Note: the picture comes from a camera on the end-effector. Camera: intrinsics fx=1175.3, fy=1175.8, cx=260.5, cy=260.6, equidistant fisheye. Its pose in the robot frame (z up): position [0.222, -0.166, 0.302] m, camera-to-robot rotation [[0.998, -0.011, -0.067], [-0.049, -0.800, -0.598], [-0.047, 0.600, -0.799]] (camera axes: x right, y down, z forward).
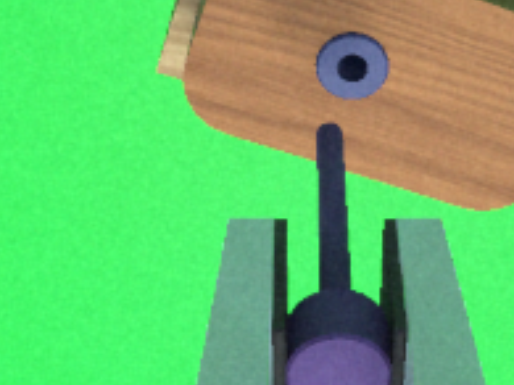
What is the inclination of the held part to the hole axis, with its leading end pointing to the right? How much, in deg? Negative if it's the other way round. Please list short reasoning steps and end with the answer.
Leading end at [329, 133]
50 mm back along its center line: [336, 312]
If it were straight, that would be at [329, 322]
The difference has a component of 6.9 px to the right
At about 7.41 px/mm, that's 6.9 / 7.41 = 0.9 mm
Its rear end leans asin(0.9 / 50) = 1° that way, so its leading end points to the left
Final answer: -1
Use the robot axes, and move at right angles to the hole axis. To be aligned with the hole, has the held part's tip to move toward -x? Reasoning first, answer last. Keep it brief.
Move to the right ≈ 4.2 mm, along [1.00, 0.01, 0.00]
Move further from the camera ≈ -4.2 mm, along [0.01, -1.00, 0.00]
x: 4.2 × 1.0 + -4.2 × 0.01 = 4.2 mm
Final answer: no
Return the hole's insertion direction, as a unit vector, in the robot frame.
[0.00, 0.00, -1.00]
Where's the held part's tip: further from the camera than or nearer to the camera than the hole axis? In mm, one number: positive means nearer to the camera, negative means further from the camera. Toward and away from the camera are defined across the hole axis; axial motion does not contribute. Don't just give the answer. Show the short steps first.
Leading end at [329, 133], hole at [352, 68]
Gap along the axis ≈ 15.4 mm
Pushed straight in, it lands at [329, 89]
Its miss has a component of 20.8 px further from the camera
Scale that way ≈ 4.89 px/mm
Offset = 20.8 / 4.89 = 4.3 mm
Final answer: -4.3
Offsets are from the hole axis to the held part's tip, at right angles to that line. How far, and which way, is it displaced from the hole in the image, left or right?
4.2 mm left
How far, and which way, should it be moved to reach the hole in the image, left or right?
4.2 mm right
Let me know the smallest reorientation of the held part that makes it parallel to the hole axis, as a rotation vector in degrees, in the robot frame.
[2, -1, 0]
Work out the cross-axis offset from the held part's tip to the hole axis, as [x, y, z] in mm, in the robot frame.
[4.2, 4.3, 0.0]
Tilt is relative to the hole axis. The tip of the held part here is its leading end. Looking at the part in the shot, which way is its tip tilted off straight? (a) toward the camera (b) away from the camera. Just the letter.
b
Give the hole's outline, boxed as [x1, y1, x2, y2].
[336, 54, 368, 82]
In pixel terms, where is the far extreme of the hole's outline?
[352, 82]
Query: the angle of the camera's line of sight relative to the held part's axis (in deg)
29
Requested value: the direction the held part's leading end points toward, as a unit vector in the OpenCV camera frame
[0.03, -0.57, 0.82]
